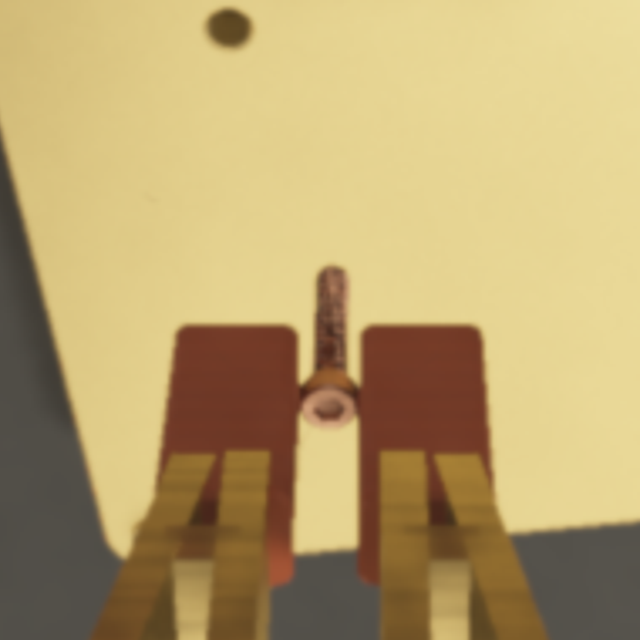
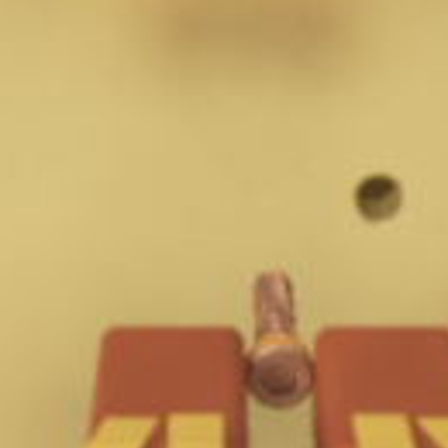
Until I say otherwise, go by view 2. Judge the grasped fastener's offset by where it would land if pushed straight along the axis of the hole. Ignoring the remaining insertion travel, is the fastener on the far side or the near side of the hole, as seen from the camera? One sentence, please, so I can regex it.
It is on the near side.

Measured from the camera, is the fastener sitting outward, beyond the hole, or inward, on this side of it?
Inward

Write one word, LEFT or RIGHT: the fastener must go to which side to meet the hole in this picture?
RIGHT

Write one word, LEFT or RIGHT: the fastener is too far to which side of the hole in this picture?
LEFT

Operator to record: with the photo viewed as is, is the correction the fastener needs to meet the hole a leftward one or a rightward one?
Rightward
